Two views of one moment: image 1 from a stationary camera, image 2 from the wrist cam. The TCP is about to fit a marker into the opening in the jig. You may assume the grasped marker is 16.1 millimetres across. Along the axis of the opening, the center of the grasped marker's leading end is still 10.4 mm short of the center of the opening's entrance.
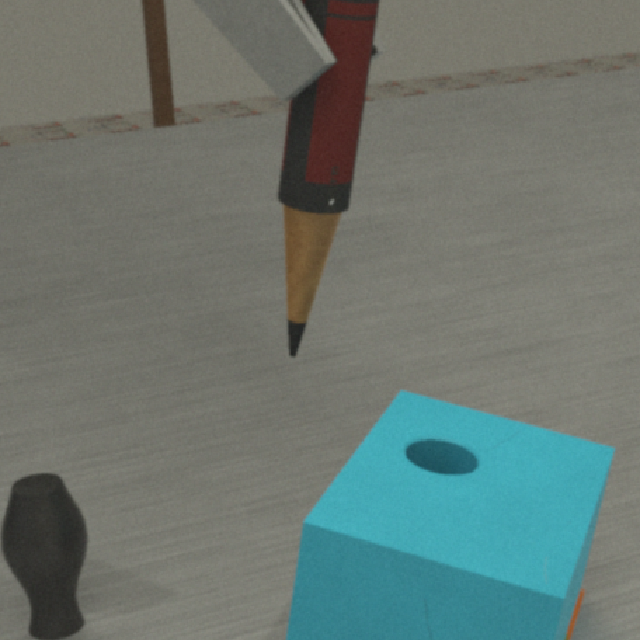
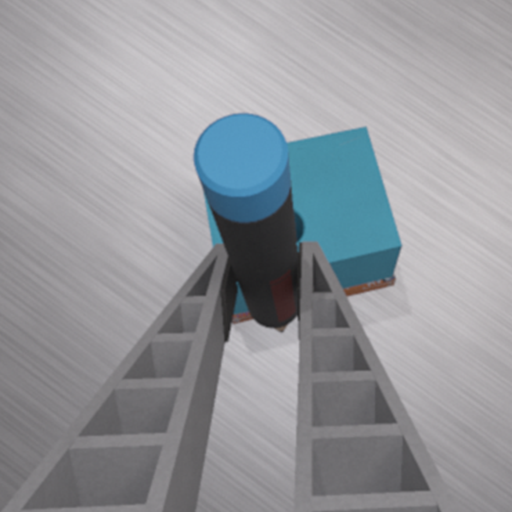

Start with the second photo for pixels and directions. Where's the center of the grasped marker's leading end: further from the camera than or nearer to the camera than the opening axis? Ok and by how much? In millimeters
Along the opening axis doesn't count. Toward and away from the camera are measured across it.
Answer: Nearer, 40.9 mm
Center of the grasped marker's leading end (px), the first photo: (292, 355)
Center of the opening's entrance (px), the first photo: (442, 455)
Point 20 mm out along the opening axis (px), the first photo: (457, 375)
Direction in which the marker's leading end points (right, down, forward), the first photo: [-0.15, 0.91, 0.39]
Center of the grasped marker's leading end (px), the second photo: (281, 330)
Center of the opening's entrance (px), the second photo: (282, 227)
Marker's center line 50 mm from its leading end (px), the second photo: (272, 289)
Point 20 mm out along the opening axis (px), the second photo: (279, 207)
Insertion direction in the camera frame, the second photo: [-0.05, 0.46, 0.89]
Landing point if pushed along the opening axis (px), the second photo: (283, 337)
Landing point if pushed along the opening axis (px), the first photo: (287, 395)

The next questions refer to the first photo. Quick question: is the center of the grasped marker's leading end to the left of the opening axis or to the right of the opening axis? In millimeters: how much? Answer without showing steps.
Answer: Left, 37.6 mm

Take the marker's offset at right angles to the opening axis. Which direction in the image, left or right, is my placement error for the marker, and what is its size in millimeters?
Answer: Left, 37.6 mm
